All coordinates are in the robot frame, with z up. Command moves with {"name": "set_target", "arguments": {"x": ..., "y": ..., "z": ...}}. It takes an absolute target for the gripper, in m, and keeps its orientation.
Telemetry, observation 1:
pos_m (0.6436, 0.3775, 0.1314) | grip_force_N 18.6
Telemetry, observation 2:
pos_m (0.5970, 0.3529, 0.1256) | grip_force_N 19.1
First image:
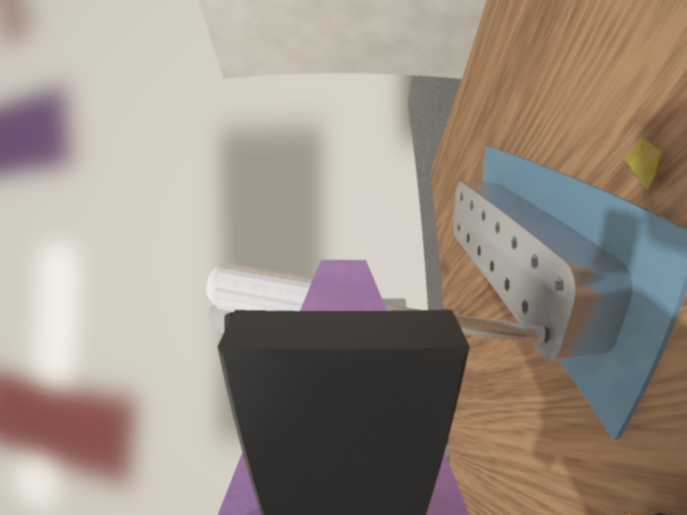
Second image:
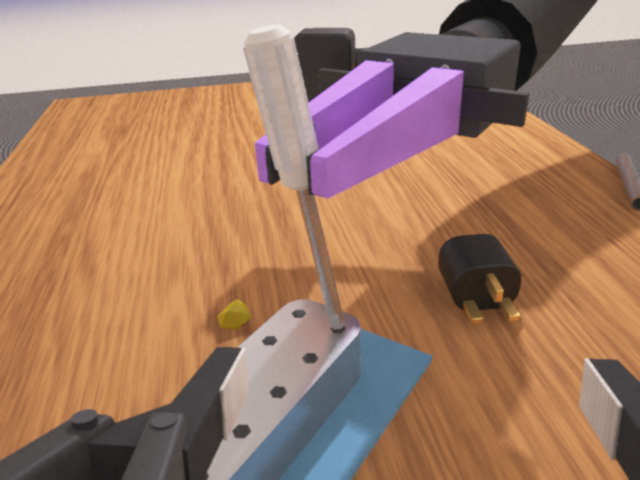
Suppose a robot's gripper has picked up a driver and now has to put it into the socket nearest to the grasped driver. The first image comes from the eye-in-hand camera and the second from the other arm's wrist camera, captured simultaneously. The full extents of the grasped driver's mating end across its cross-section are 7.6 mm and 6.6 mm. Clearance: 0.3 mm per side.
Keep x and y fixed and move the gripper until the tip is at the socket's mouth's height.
{"name": "set_target", "arguments": {"x": 0.5970, "y": 0.3529, "z": 0.1235}}
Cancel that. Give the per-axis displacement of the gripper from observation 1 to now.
(-0.0466, -0.0246, -0.0058)
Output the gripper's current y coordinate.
0.3529
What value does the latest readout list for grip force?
19.1 N
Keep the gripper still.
{"name": "set_target", "arguments": {"x": 0.5970, "y": 0.3529, "z": 0.1256}}
